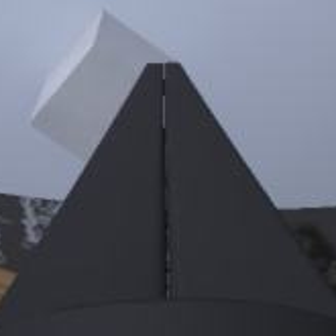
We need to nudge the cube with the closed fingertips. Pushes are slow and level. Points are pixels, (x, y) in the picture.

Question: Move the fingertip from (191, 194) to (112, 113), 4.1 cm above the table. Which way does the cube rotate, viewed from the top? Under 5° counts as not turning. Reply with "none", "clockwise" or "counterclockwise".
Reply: none
